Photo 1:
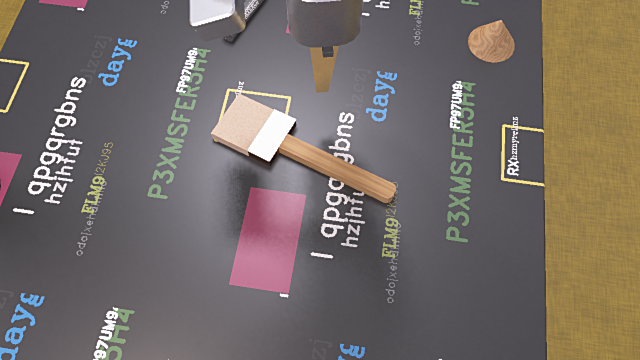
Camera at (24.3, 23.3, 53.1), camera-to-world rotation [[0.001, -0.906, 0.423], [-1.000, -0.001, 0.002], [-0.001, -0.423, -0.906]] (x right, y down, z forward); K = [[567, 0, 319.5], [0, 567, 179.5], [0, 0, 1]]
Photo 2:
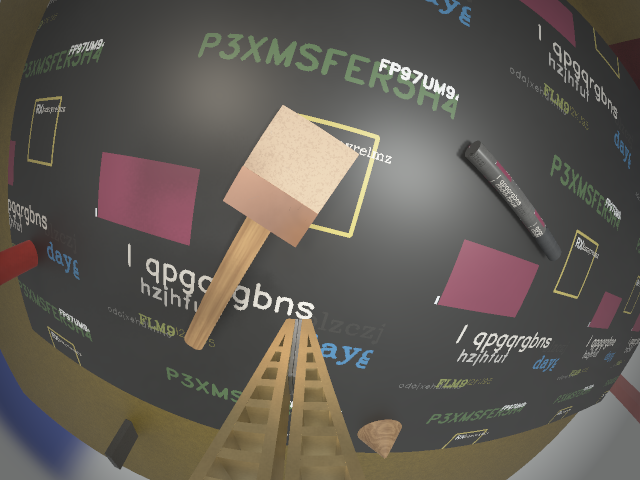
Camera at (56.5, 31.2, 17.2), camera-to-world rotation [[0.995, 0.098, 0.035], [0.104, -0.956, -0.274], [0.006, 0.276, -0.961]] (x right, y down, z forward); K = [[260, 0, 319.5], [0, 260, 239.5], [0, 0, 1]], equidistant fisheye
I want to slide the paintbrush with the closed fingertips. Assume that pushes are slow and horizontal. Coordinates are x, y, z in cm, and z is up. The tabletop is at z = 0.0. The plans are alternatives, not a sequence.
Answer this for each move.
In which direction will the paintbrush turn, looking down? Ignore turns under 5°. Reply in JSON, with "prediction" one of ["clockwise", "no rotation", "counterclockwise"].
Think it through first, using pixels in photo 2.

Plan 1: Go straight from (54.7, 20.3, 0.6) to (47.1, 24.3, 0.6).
Center of mass: (258, 225)
Path: (279, 315) to (182, 254)
Looking along the push, its line passes 5.1 cm left of the center of mass.
Pushing on the left turns it clockwise.
Answer: {"prediction": "clockwise"}

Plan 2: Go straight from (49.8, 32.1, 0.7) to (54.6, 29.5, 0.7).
Center of mass: (258, 225)
Path: (217, 146) to (285, 190)
Looking along the push, its line passes 3.0 cm left of the center of mass.
Pushing on the left turns it clockwise.
Answer: {"prediction": "clockwise"}

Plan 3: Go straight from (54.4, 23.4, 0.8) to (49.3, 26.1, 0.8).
Center of mass: (258, 225)
Path: (276, 279) to (206, 234)
Looking along the push, its line passes 2.5 cm left of the center of mass.
Pushing on the left turns it clockwise.
Answer: {"prediction": "clockwise"}

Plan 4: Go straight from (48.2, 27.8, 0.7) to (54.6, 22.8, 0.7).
Center of mass: (258, 225)
Path: (193, 209) to (279, 285)
Looking along the push, its line passes 2.3 cm right of the center of mass.
Pushing on the right turns it counterclockwise.
Answer: {"prediction": "counterclockwise"}

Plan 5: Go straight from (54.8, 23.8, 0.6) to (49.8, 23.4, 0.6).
Center of mass: (258, 225)
Path: (282, 272) to (215, 270)
Looking along the push, its line passes 3.3 cm left of the center of mass.
Pushing on the left turns it clockwise.
Answer: {"prediction": "clockwise"}
